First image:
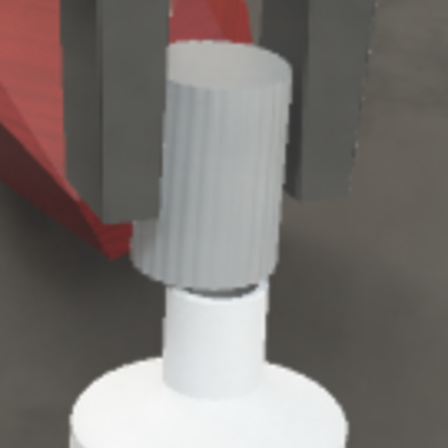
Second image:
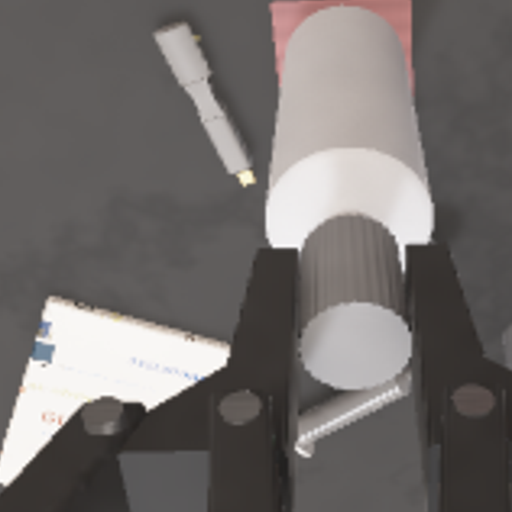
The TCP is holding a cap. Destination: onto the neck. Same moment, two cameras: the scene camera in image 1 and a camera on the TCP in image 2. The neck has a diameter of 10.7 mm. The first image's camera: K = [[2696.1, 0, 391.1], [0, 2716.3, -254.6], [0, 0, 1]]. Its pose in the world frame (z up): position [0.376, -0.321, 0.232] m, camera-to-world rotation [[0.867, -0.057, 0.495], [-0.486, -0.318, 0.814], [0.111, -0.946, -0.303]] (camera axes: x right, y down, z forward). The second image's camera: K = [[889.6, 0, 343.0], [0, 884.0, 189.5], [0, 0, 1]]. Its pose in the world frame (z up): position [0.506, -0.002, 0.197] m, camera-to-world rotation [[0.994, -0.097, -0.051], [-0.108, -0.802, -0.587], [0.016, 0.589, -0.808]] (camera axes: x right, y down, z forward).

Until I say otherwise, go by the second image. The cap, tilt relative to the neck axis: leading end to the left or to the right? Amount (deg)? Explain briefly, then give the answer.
Leading end at (349, 255)
20 mm back along its center line: (355, 338)
If it were straight, that would be at (352, 338)
The difference has a component of 3.3 px to the right
At about 7.26 px/mm, that's 3.3 / 7.26 = 0.5 mm
Its tail end leans asin(0.5 / 20) = 1° that way, so its leading end points to the left
Answer: 1 deg left
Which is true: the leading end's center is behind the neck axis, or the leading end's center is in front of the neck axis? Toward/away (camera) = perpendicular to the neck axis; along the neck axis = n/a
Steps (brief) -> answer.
The second image: leading end at (349, 255), neck at (350, 275)
The first image: leading end at (203, 259), neck at (217, 281)
Let g be the gap along the axis, d the offset away from the second image's camera, and s the offset to the right in the second image
s ≈ 0.0 mm
In the second image it looks -3.0 mm out along the axis: 0.59 g + 0.81 d = -3.0
In the first image it looks 2.2 mm out along the axis: 0.91 g - 0.38 d + 0.16 s = 2.2
Solving: g = 0.7 mm, d = -4.2 mm
Answer: in front
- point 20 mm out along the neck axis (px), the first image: (228, 102)
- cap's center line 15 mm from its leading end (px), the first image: (213, 127)
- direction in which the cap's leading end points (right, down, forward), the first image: [-0.09, 0.97, 0.21]
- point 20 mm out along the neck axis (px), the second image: (353, 358)
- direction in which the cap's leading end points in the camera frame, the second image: [-0.03, -0.51, 0.86]
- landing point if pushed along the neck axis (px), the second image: (349, 253)
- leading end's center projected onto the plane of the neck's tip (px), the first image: (203, 265)
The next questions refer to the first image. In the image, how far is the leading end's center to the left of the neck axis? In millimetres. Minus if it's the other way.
1.7
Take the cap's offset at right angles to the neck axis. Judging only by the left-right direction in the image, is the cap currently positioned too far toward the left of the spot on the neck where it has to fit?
Yes
